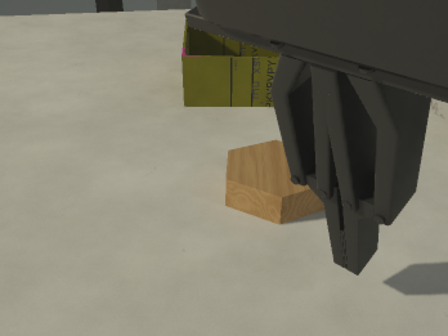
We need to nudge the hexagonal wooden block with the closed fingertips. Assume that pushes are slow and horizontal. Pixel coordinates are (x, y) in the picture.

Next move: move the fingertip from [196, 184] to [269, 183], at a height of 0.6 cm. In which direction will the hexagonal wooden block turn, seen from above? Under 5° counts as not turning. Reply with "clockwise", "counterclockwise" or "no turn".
no turn
